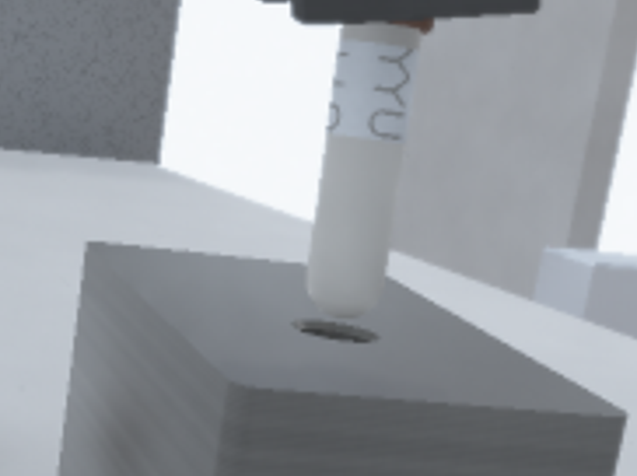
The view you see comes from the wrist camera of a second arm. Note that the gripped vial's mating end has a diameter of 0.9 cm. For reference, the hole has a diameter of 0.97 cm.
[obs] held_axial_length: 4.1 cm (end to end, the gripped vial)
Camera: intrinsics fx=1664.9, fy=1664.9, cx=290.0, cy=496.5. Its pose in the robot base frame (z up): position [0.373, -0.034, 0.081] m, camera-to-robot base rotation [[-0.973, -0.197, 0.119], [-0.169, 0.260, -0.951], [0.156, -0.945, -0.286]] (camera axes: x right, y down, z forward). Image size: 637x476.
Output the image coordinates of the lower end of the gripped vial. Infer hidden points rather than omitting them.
[339, 317]
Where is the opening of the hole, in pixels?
[335, 331]
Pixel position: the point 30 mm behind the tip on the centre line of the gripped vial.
[378, 48]
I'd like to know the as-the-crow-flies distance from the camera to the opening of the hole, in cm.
21.4 cm
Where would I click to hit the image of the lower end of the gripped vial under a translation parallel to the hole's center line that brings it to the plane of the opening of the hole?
[331, 367]
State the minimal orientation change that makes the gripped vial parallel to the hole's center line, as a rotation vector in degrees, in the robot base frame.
[-5, -2, 0]
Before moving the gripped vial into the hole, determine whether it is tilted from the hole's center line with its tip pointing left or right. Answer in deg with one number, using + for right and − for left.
1
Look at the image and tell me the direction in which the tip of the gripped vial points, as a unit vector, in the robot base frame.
[-0.03, 0.09, -1.00]
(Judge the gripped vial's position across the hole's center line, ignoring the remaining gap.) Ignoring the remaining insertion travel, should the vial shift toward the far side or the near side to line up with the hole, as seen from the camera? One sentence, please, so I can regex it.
It should shift toward the far side.
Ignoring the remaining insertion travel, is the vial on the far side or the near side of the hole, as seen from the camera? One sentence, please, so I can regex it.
It is on the near side.
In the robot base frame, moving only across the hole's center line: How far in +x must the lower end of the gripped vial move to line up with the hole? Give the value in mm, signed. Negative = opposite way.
2.8
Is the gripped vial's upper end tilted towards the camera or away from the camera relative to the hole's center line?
away
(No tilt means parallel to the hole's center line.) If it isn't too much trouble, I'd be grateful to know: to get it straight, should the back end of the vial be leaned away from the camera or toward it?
Toward
